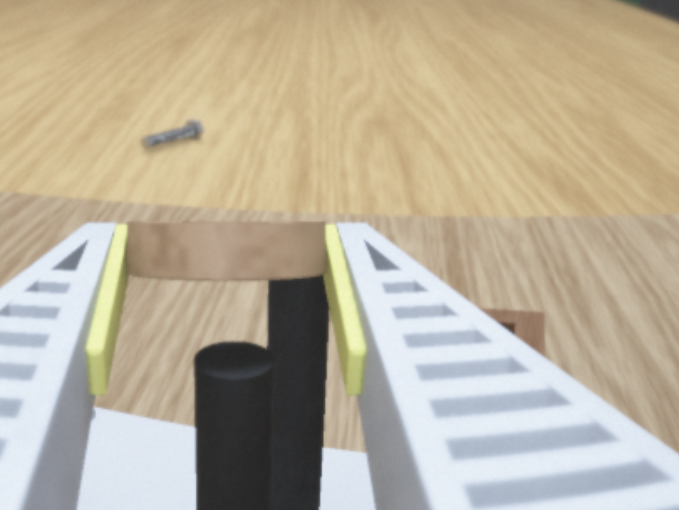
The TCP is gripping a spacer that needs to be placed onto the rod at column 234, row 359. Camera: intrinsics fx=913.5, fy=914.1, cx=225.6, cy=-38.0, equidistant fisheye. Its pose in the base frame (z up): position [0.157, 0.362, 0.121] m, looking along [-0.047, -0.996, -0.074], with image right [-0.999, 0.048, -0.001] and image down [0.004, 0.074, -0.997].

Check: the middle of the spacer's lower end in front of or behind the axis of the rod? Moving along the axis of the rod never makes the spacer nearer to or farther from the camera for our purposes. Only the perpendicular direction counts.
behind
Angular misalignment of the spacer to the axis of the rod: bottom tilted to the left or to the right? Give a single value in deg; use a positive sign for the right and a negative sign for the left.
0
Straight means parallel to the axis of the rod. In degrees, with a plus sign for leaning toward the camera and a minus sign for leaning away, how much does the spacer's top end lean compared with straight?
-20°
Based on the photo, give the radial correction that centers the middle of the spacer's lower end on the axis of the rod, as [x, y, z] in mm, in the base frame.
[-0.4, 12.9, 0.0]
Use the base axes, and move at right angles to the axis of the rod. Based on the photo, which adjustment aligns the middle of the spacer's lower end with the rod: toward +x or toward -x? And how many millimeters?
-x, 0.4 mm
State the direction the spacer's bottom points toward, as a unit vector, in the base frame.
[0.01, 0.35, -0.94]
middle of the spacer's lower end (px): (226, 274)
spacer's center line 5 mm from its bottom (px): (226, 238)
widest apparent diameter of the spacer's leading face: 200 px
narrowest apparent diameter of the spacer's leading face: 13 px
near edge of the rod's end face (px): (234, 379)
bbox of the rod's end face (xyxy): [193, 341, 274, 378]
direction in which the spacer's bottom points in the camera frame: [0.00, 0.96, -0.28]
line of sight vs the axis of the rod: 61°
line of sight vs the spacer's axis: 86°
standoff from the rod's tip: 6.4 mm
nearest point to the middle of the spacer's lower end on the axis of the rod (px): (234, 315)
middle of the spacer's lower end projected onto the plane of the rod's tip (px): (226, 315)
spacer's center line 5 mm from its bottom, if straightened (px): (226, 241)
